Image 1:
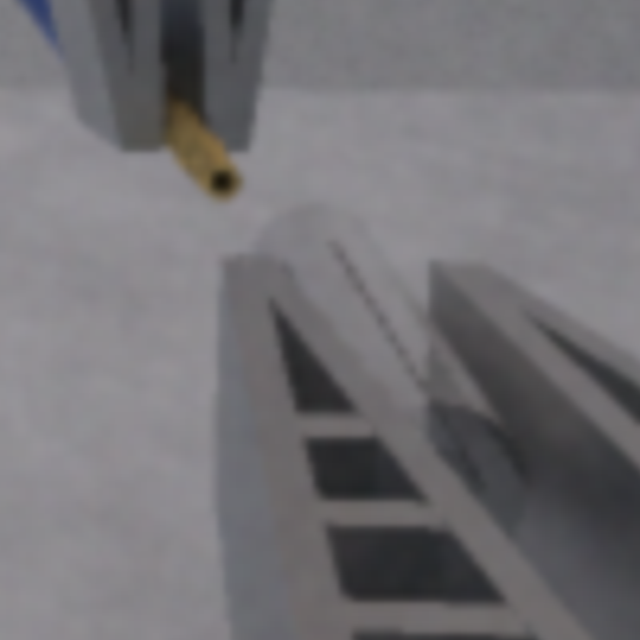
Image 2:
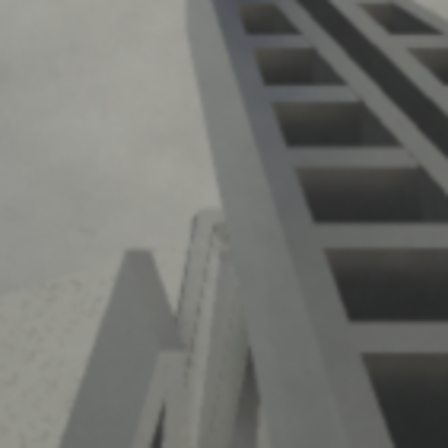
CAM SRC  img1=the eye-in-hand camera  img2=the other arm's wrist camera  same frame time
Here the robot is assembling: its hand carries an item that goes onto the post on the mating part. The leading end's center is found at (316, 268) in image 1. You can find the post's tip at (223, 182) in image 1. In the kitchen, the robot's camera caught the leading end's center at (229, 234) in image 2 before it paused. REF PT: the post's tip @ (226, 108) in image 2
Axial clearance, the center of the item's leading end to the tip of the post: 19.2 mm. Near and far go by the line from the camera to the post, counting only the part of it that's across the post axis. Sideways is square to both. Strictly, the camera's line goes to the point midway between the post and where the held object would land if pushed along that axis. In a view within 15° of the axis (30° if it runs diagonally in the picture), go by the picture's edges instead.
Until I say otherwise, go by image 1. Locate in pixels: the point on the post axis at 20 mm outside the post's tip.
(305, 282)

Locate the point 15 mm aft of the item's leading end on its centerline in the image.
(369, 358)

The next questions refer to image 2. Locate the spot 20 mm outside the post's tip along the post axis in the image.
(219, 235)

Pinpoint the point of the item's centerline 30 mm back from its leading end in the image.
(196, 414)

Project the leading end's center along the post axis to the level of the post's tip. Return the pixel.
(237, 112)

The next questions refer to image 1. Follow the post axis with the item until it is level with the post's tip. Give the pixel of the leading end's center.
(236, 173)

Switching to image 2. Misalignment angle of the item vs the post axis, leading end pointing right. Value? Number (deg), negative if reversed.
6

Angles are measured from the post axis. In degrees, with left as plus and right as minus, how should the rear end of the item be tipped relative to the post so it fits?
-6°

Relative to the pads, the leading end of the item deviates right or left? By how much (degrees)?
Right, 5 degrees

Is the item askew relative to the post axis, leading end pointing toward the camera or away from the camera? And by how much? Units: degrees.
Away, 2 degrees

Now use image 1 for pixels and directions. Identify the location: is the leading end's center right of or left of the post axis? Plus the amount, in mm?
Right, 1.1 mm

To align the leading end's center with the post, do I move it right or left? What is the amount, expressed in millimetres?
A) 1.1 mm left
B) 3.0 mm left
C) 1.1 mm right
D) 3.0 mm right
A

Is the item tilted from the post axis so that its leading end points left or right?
Right

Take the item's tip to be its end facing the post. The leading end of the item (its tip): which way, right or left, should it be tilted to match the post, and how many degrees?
Left, 6°
